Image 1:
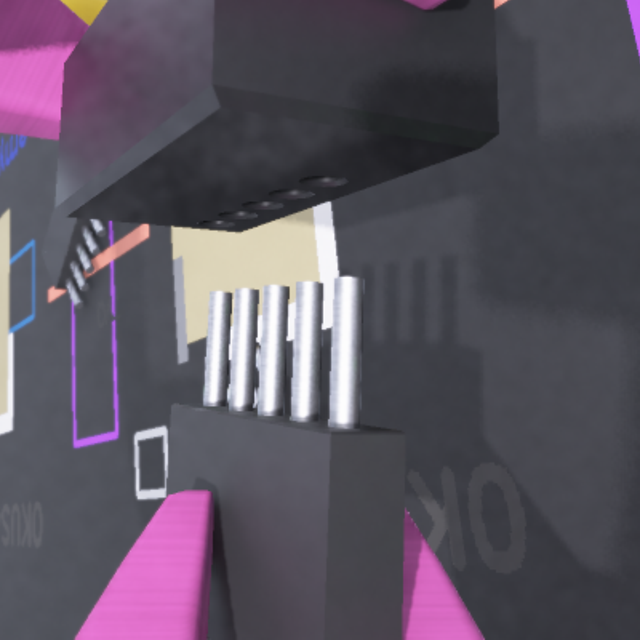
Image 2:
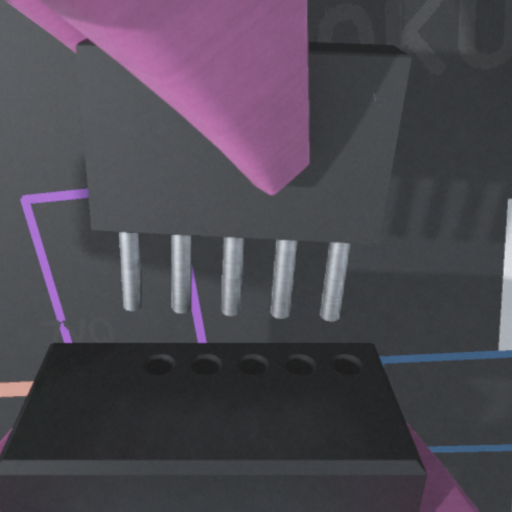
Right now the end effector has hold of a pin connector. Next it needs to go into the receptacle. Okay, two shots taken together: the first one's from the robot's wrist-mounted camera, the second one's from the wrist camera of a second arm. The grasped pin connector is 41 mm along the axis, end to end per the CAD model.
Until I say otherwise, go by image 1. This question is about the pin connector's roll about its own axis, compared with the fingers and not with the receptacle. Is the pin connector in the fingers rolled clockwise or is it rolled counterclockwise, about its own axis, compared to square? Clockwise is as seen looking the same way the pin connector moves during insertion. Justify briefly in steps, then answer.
Across its leading end, its midline runs from [265, 285] to [287, 287]
Square in the fingers, that would run from [264, 285] to [289, 286]
So it's rolled about 30° clockwise
Final answer: clockwise
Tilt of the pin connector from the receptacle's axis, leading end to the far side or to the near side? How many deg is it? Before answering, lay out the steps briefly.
If it were straight, the pin connector would be seen about 84° from end-on
It's seen about 85° from end-on
Its tail end leans 85 - 84 = 1° to the far side, so its leading end points to the near side
Final answer: near side, 1°
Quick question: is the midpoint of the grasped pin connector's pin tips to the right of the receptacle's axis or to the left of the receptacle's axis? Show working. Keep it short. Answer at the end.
Leading end at [276, 286], receptacle at [262, 205]
Gap along the axis ≈ 10.7 mm
Pushed straight in, it lands at [277, 200]
Its miss has a component of 14.8 px right
Scale that way ≈ 7.89 px/mm
Offset = 14.8 / 7.89 = 1.9 mm
Final answer: right
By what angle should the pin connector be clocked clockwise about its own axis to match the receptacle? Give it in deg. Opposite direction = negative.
-3
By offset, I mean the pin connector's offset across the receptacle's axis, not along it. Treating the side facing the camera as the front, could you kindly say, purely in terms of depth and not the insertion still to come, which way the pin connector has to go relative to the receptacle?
Toward the back
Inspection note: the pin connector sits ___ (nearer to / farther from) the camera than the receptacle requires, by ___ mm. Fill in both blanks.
Nearer to, 3.4 mm
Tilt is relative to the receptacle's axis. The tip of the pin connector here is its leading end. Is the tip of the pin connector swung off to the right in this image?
Yes.
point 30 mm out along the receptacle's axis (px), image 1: [258, 446]
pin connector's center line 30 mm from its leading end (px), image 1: [265, 543]
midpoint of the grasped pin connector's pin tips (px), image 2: [230, 310]
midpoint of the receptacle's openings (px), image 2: [253, 364]
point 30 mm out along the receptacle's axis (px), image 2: [258, 201]
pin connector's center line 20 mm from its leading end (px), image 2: [235, 196]
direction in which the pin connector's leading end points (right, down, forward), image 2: [-0.03, 0.89, 0.45]
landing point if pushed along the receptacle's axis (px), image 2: [230, 363]
